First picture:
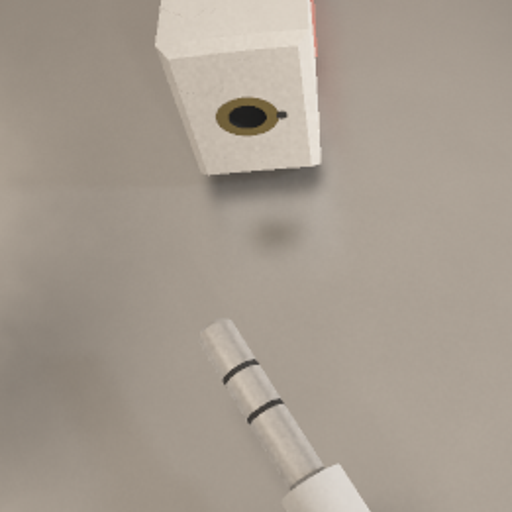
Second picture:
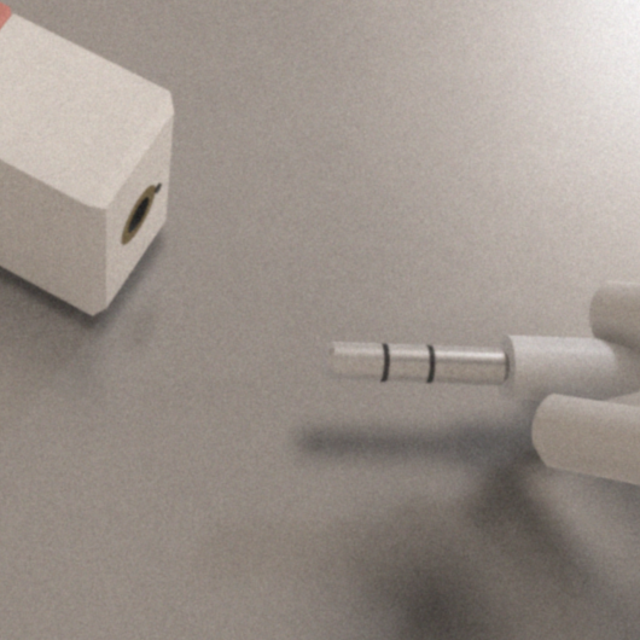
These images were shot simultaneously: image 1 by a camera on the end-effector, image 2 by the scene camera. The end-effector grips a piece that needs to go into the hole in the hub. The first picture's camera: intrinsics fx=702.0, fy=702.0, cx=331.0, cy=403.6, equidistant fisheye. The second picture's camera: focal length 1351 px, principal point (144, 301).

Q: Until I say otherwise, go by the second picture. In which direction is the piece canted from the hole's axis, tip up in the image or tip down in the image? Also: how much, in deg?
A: down, 26 degrees

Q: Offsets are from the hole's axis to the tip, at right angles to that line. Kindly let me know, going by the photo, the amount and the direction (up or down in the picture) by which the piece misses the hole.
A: Down, 7 mm

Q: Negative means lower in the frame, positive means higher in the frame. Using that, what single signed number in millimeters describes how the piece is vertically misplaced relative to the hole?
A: -7 mm

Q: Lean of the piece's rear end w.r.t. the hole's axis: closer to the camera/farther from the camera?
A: farther

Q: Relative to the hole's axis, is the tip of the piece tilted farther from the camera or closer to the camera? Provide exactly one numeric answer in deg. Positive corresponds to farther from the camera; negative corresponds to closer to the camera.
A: -15

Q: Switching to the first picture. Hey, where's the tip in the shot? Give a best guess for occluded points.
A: (212, 326)

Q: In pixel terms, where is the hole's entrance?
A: (247, 117)

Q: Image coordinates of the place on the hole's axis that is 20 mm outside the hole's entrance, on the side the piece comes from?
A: (246, 209)

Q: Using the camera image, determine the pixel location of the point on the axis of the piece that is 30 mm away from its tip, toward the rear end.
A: (310, 483)

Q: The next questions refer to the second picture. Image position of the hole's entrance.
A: (138, 214)

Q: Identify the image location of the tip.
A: (325, 360)

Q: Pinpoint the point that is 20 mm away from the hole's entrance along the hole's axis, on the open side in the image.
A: (241, 268)

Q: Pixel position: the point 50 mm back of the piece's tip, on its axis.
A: (624, 371)

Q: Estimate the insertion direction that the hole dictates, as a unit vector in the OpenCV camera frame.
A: [-0.86, -0.46, 0.21]

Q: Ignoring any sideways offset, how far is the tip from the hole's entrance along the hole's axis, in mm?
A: 40 mm

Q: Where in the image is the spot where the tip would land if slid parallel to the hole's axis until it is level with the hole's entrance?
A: (119, 250)

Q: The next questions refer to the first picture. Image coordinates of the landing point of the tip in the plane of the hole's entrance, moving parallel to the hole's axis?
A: (216, 130)
